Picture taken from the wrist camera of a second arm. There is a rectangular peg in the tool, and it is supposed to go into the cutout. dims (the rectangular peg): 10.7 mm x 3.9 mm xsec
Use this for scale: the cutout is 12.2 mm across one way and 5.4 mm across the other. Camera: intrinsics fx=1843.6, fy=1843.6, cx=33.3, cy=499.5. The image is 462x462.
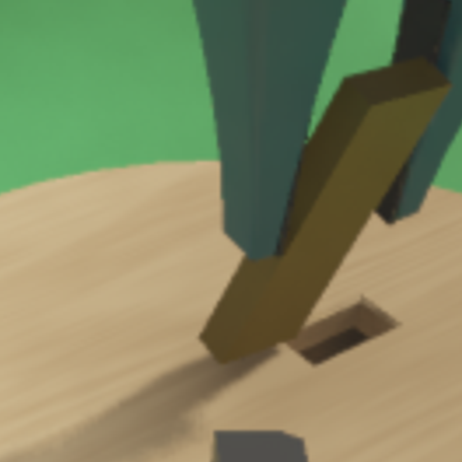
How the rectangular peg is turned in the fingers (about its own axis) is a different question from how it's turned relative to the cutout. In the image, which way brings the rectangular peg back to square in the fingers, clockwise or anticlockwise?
clockwise
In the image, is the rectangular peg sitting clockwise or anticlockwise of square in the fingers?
anticlockwise
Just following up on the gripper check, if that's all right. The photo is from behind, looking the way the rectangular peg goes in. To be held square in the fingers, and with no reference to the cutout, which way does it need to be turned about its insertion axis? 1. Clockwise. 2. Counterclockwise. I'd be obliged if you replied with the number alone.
1
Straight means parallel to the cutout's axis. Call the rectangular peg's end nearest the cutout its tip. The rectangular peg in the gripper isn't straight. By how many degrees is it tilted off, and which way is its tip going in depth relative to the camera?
4°, tip away from the camera
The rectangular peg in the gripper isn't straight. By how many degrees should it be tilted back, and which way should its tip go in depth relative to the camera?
4°, tip toward the camera
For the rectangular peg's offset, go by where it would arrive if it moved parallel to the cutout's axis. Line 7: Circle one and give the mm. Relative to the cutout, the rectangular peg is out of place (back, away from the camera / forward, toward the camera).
Forward, toward the camera, 7.5 mm
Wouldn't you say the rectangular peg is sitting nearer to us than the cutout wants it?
Yes
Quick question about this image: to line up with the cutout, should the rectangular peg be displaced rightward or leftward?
It should be displaced rightward.
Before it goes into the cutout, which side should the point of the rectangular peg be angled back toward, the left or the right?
It should be angled back toward the right.
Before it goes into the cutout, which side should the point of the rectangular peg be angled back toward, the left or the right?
It should be angled back toward the right.
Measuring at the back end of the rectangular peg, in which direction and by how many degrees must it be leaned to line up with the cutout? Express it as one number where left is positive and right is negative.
+14°
